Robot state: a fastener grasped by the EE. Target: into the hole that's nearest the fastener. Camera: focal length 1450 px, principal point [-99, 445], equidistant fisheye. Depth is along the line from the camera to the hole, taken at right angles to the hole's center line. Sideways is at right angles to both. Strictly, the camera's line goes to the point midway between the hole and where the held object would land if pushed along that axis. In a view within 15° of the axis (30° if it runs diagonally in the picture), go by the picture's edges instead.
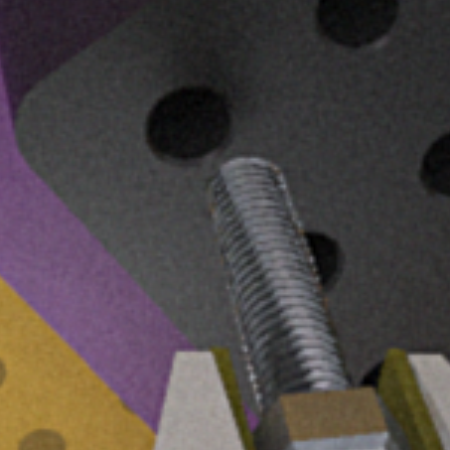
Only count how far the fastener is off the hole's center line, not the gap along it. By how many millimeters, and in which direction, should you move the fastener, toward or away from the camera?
4 mm toward the camera
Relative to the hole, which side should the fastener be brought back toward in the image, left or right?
Left
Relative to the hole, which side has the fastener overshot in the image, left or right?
Right
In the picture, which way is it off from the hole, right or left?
right
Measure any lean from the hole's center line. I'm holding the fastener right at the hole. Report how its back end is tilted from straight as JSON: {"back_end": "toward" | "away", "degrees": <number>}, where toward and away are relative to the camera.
{"back_end": "away", "degrees": 2}
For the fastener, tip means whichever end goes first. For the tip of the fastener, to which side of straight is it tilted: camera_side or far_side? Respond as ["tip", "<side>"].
["tip", "camera_side"]
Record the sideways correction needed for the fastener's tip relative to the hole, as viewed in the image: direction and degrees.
Left, 4°
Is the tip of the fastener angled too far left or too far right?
Too far right
